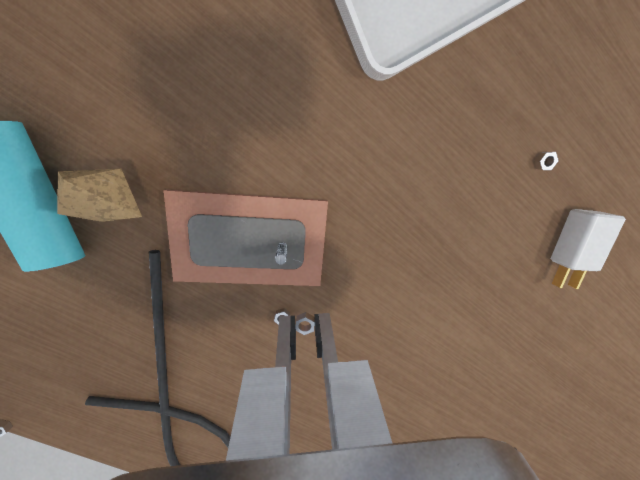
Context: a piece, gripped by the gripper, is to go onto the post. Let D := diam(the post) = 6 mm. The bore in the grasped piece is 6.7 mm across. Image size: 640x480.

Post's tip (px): (280, 259)
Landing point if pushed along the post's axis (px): (304, 308)
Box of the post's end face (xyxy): [275, 254, 286, 264]
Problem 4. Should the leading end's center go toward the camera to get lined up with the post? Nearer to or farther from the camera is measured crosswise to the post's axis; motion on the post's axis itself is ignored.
Yes
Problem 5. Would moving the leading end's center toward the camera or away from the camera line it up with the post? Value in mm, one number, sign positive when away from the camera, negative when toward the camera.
-30.3
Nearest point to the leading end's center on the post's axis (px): (279, 268)
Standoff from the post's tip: 10.8 mm
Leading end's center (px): (305, 320)
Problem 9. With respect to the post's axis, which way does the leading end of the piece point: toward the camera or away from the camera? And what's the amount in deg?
2° toward
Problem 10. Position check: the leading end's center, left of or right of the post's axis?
Right
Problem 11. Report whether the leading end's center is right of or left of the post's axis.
Right
